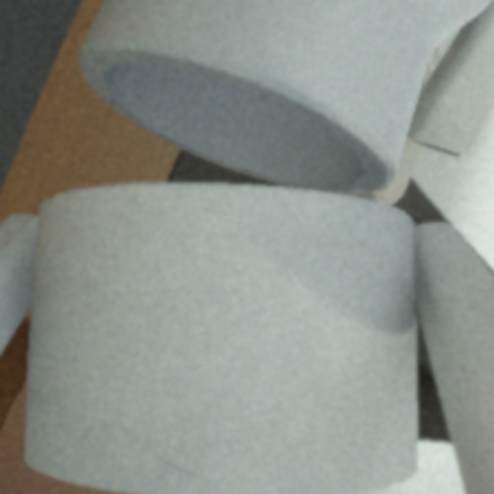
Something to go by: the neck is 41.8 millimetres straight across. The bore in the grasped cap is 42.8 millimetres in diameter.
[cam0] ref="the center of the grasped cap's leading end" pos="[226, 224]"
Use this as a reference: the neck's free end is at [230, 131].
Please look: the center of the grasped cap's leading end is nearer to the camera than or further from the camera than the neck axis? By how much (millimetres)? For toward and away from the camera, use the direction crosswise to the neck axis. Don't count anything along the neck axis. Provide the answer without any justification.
1.9 mm further
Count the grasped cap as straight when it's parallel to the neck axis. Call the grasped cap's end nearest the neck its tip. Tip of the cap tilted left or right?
Left
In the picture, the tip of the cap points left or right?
left
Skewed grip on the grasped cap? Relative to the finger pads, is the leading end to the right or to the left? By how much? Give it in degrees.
0.0°
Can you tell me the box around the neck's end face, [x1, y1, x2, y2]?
[82, 49, 386, 194]
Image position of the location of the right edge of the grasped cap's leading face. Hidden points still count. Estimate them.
[404, 231]
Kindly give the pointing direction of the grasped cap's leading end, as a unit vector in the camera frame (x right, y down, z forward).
[0.01, -0.93, 0.37]
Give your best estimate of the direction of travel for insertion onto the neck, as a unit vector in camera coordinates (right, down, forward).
[0.31, -0.87, 0.37]
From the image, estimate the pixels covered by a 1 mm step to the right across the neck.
8.1
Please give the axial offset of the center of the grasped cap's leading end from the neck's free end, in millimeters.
10.9
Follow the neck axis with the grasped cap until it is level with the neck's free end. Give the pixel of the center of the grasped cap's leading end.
[255, 144]
